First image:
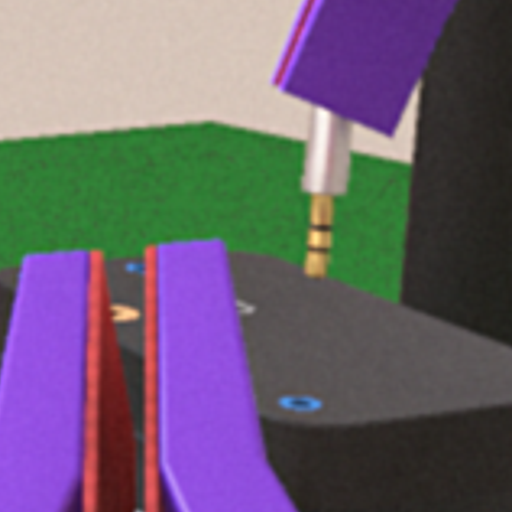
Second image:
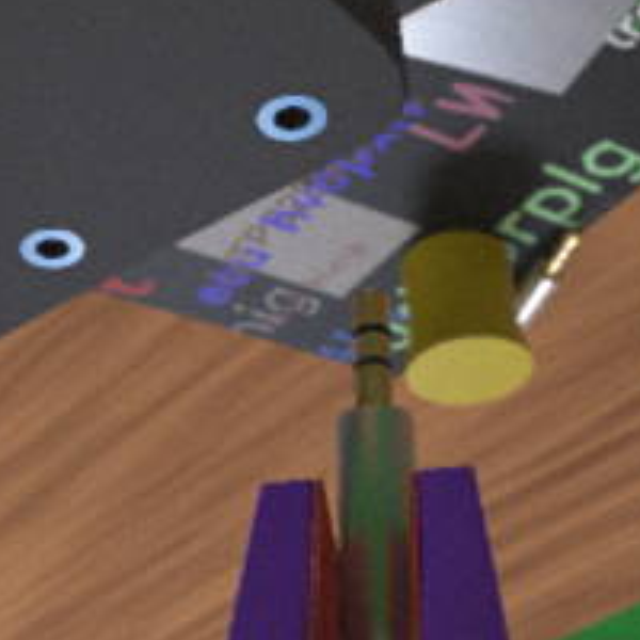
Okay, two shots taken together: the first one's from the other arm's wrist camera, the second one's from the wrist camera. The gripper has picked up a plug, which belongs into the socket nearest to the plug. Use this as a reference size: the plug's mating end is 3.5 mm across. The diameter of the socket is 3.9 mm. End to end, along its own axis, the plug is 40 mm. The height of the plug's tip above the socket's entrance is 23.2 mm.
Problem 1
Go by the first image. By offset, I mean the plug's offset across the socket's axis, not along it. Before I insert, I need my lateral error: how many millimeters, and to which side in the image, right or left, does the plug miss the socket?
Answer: 1 mm, right
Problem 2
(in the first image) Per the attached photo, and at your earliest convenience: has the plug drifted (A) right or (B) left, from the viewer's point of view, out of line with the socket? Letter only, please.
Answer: A
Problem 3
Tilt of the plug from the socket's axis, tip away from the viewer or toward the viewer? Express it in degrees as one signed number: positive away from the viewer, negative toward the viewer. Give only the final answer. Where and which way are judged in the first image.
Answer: -3
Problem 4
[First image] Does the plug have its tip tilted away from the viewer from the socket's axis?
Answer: No
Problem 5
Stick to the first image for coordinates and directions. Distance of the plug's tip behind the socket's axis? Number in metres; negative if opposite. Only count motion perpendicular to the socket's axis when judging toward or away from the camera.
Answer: -0.006
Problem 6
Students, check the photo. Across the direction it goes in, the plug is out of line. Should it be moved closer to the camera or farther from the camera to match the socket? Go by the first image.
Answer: Farther
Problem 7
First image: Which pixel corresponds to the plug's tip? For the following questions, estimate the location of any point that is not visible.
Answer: (315, 277)
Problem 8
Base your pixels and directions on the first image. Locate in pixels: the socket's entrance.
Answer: (300, 403)
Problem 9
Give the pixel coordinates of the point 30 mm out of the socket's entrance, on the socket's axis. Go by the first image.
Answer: (312, 228)
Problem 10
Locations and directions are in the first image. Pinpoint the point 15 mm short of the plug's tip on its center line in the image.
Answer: (325, 184)
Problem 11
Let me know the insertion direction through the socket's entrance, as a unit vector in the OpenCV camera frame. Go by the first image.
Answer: [-0.06, 0.95, 0.31]
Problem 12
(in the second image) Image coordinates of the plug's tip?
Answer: (370, 296)
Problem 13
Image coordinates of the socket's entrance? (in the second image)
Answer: (292, 118)
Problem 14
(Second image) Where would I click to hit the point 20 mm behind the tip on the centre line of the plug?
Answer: (377, 484)
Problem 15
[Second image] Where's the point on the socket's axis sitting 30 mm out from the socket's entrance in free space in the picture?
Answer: (310, 369)
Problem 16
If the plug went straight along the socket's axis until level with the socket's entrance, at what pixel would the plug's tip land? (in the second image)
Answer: (352, 107)
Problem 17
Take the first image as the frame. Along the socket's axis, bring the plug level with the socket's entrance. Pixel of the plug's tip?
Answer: (305, 414)
